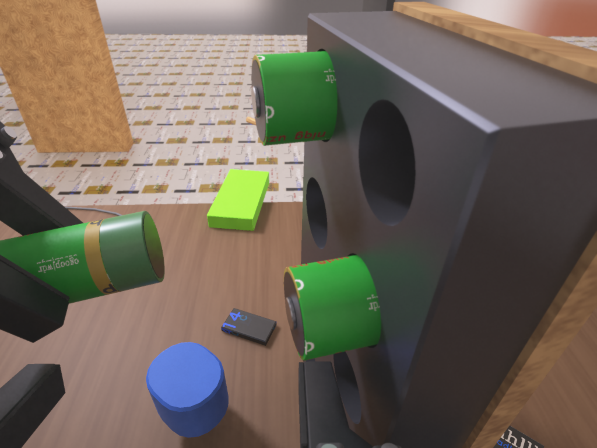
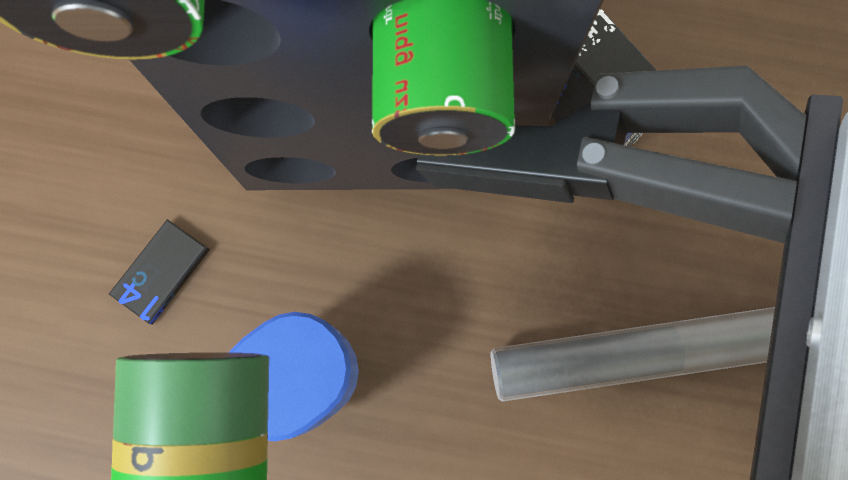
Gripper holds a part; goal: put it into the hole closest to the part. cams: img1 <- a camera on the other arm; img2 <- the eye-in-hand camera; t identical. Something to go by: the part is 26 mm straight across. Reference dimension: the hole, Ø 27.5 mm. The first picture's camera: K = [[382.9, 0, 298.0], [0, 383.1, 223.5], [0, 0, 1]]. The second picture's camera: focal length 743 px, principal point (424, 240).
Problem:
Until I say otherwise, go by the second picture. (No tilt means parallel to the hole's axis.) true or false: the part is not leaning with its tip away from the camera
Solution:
true

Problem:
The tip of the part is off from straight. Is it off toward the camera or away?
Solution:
toward

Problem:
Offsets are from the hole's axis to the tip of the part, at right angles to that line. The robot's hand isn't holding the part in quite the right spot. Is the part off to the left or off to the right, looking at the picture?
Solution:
It's off to the right.

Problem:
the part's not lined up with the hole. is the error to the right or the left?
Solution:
to the right

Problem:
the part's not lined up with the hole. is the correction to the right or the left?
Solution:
to the left

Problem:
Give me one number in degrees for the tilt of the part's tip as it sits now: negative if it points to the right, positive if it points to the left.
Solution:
+2°

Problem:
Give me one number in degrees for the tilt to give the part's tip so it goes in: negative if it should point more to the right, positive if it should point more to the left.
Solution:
-2°

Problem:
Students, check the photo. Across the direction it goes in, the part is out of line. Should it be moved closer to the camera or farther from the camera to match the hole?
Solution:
Closer

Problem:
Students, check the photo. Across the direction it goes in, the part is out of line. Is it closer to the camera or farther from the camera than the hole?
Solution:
Farther
